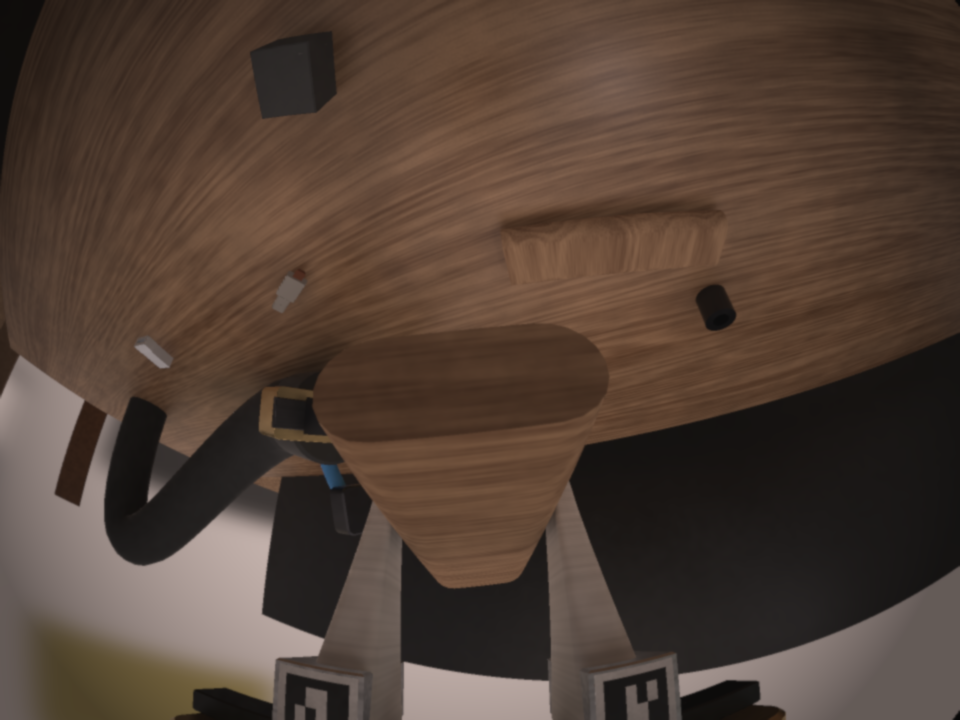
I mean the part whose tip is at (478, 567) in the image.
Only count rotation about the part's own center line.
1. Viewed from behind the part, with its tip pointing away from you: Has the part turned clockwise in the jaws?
No
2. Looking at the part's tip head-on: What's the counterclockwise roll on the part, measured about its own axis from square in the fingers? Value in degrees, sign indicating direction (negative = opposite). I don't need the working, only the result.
-5.4
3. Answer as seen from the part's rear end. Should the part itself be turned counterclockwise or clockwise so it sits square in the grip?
Clockwise
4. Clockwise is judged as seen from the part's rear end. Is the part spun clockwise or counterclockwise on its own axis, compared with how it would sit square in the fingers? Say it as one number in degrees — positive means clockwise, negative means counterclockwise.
-5.4
